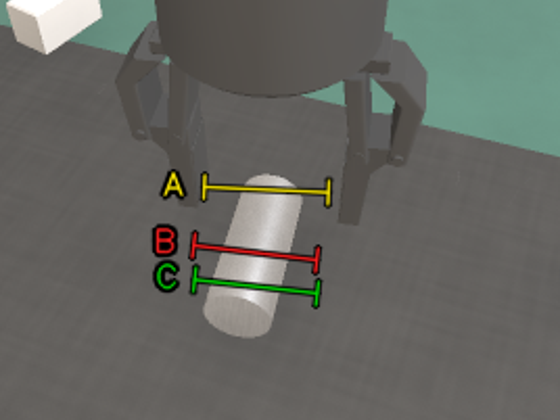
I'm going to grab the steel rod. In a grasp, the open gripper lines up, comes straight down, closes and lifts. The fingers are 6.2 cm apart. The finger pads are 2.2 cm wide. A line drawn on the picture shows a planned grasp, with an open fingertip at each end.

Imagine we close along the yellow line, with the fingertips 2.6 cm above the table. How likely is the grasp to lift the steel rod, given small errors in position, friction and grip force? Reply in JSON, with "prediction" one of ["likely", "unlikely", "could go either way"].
{"prediction": "unlikely"}
